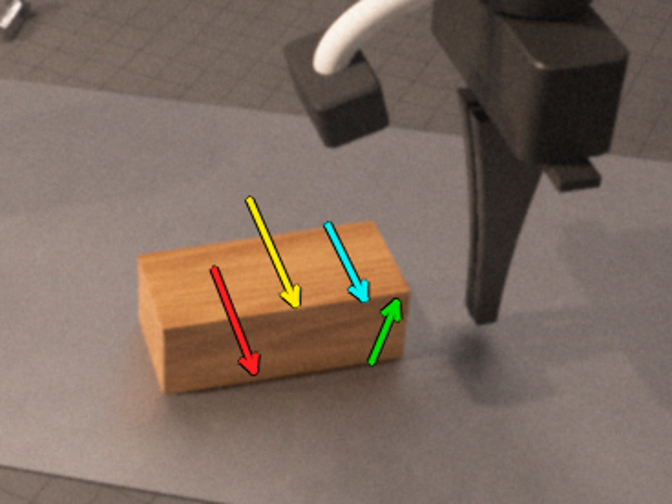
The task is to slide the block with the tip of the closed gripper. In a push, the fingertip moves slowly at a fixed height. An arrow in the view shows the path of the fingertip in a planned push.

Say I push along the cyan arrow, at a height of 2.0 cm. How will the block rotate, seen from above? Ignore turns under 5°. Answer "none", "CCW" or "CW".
CW
